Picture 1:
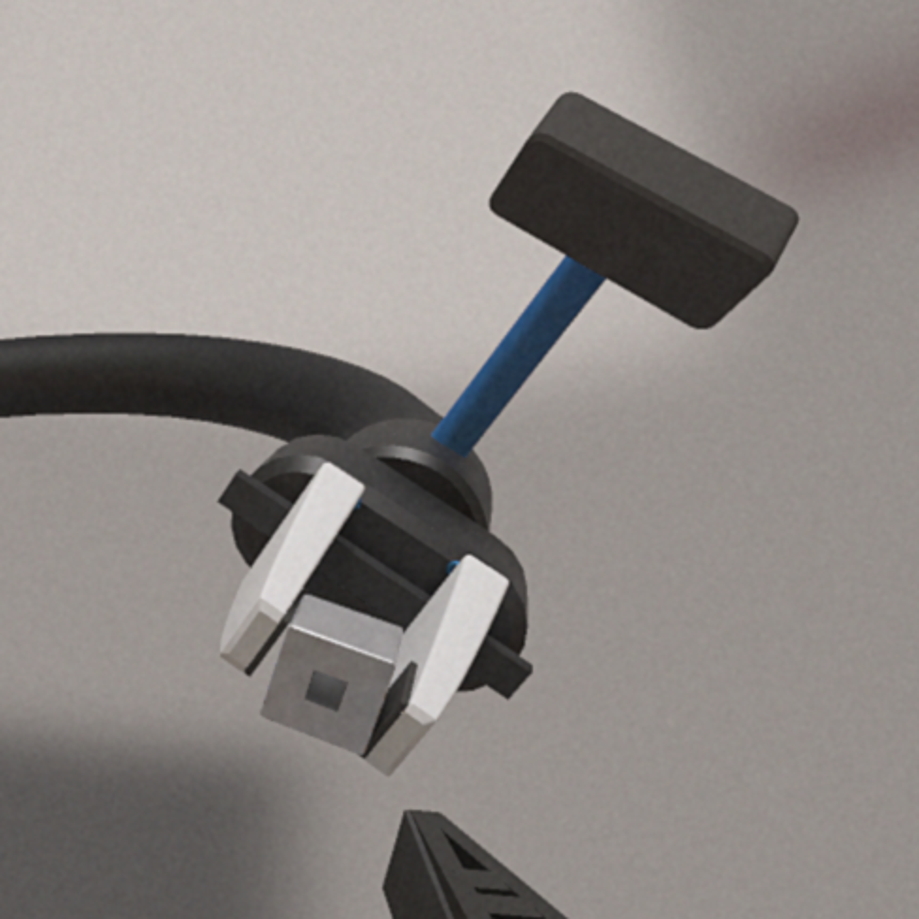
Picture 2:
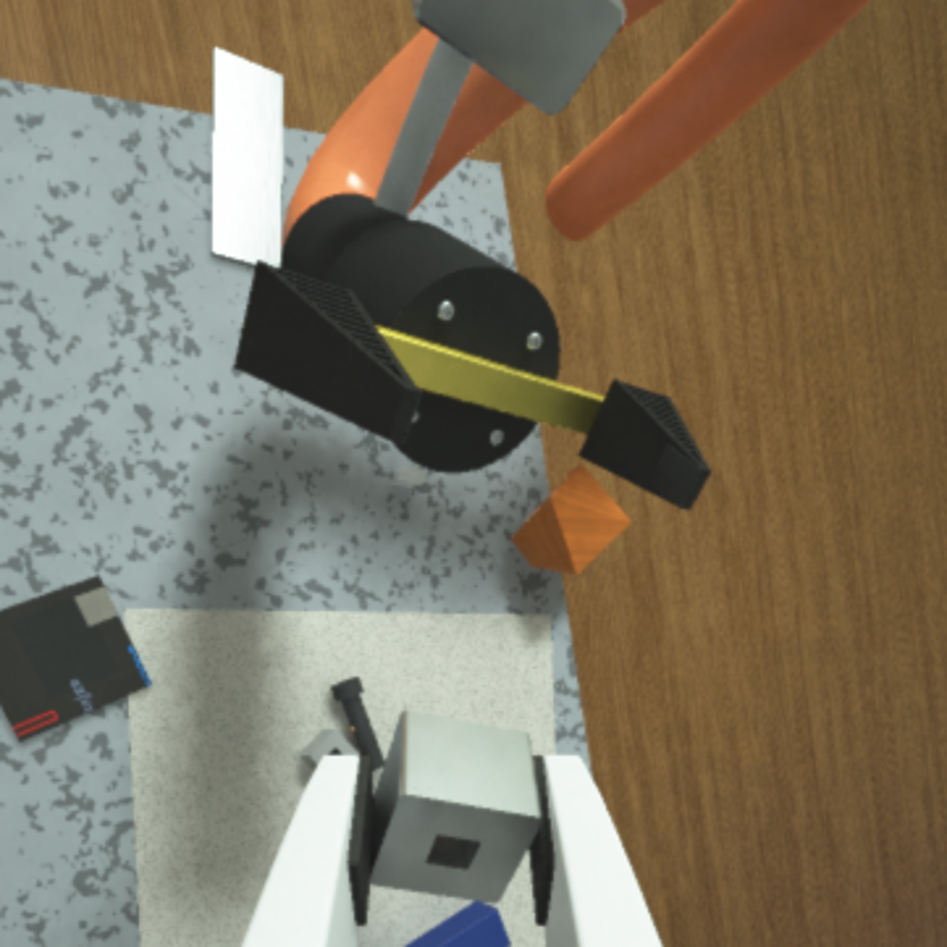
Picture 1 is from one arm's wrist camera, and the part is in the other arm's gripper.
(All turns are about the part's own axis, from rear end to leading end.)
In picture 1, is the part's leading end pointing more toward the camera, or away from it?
Toward
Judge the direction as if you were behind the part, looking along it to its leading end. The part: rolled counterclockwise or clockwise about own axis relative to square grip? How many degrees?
Clockwise, 16 degrees
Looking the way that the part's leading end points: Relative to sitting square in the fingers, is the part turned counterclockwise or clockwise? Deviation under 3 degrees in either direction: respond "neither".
Clockwise
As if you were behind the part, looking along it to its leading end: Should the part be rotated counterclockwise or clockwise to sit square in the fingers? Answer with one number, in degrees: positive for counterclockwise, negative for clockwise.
16
